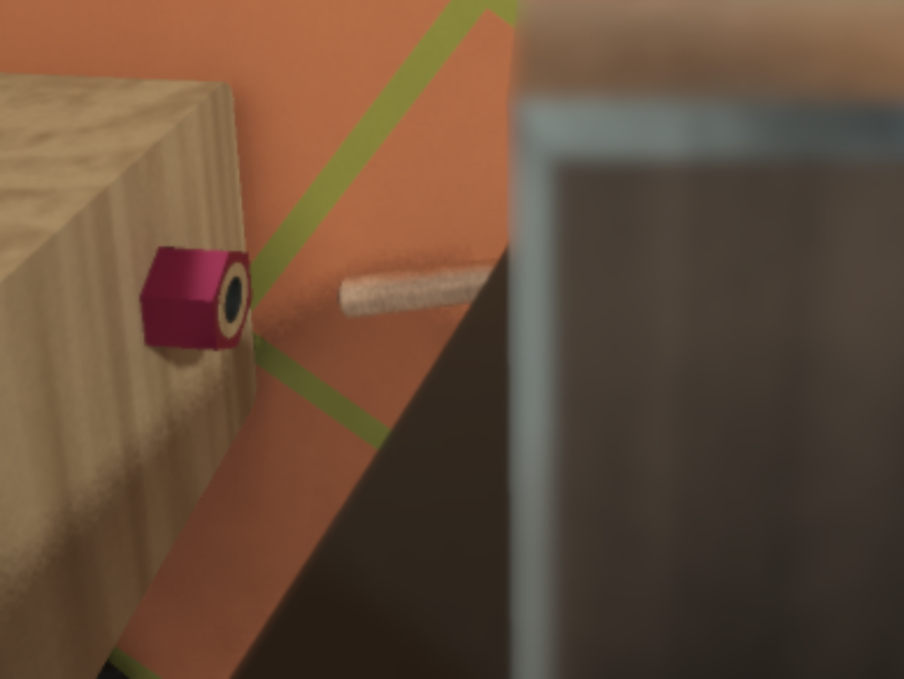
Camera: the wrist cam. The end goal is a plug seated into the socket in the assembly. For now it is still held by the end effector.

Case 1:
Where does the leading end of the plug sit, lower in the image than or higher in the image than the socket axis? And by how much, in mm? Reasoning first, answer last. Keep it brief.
Leading end at (342, 297), socket at (233, 299)
Gap along the axis ≈ 12.2 mm
Pushed straight in, it lands at (223, 290)
Its miss has a component of 9.1 px up in the image
Scale that way ≈ 10.31 px/mm
Offset = 9.1 / 10.31 = 0.9 mm
So: 0.9 mm higher

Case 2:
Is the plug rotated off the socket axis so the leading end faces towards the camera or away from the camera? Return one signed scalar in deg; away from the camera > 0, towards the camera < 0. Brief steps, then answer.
If it were straight, the plug would be seen about 74° from end-on
It's seen about 68° from end-on
Its rear end leans 74 - 68 = 6° towards the camera, so its leading end points away from the camera
So: +6

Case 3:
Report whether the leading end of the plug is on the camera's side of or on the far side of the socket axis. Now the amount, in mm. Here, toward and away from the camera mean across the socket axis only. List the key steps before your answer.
Leading end at (342, 297), socket at (233, 299)
Gap along the axis ≈ 12.2 mm
Pushed straight in, it lands at (223, 290)
Its miss has a component of 10.6 px towards the camera
Scale that way ≈ 3.64 px/mm
Offset = 10.6 / 3.64 = 2.9 mm
So: 2.9 mm to the camera's side

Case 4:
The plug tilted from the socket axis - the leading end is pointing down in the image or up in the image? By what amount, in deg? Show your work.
Leading end at (342, 297)
10 mm back along its center line: (439, 286)
If it were straight, that would be at (441, 304)
The difference has a component of 17.9 px up in the image
At about 10.66 px/mm, that's 17.9 / 10.66 = 1.7 mm
Its rear end leans asin(1.7 / 10) = 10° that way, so its leading end points down in the image
So: 10° down
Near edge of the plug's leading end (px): (336, 297)
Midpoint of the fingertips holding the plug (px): (603, 235)
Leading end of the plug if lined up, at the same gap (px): (349, 307)
